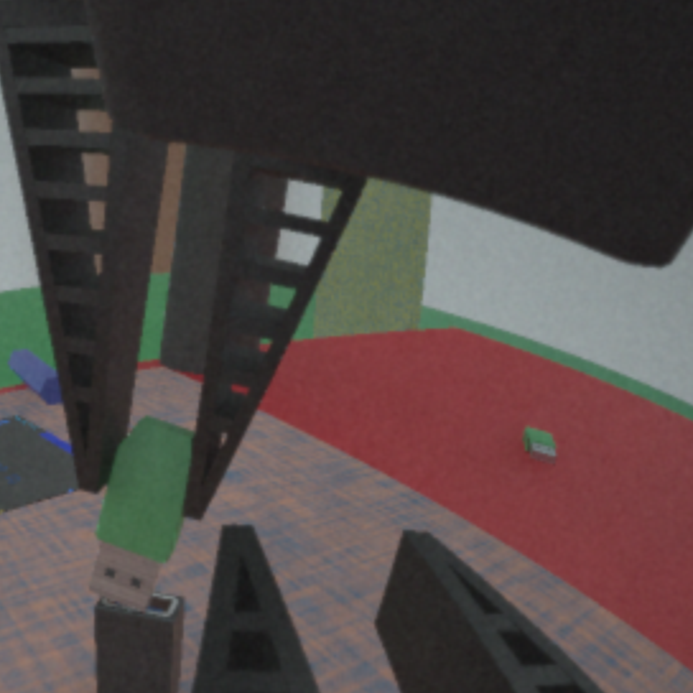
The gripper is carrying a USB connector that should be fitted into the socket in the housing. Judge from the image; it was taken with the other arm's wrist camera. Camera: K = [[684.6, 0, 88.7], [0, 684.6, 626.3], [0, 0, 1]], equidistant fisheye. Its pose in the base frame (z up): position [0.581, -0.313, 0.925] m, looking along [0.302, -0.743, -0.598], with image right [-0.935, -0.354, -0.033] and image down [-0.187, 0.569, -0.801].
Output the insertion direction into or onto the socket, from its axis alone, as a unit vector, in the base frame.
[0.00, 0.00, -1.00]
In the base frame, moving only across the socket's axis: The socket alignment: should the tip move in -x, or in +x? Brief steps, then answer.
Move right ≈ 4.1 mm, along [-0.95, -0.31, 0.00]
Move away from the camera ≈ 1.1 mm, along [0.31, -0.95, 0.00]
x: 4.1 × -0.95 + 1.1 × 0.31 = -3.6 mm
Answer: -x
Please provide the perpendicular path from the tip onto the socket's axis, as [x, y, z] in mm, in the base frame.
[-3.6, -2.3, 0.0]
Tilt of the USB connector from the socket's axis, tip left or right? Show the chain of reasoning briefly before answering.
Tip at [119, 597]
30 mm back along its center line: [159, 457]
If it were straight, that would be at [117, 455]
The difference has a component of 42.1 px right
At about 5.69 px/mm, that's 42.1 / 5.69 = 7.4 mm
Its top leans asin(7.4 / 30) = 14° that way, so its tip points left
Answer: Left
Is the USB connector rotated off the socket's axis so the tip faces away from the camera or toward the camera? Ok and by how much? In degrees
3° toward
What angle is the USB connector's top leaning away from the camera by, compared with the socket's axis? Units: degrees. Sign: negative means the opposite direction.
3
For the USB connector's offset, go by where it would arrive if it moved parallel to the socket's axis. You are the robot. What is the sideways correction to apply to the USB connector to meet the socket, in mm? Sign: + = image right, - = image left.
+4.1 mm
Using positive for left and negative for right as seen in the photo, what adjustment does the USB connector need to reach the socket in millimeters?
-4.1 mm
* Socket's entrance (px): [140, 601]
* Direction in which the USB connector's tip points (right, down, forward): [-0.22, 0.81, 0.55]
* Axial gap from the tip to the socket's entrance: 1.6 mm
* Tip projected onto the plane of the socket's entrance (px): [119, 604]
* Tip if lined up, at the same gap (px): [140, 594]
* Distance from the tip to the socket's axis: 4.2 mm
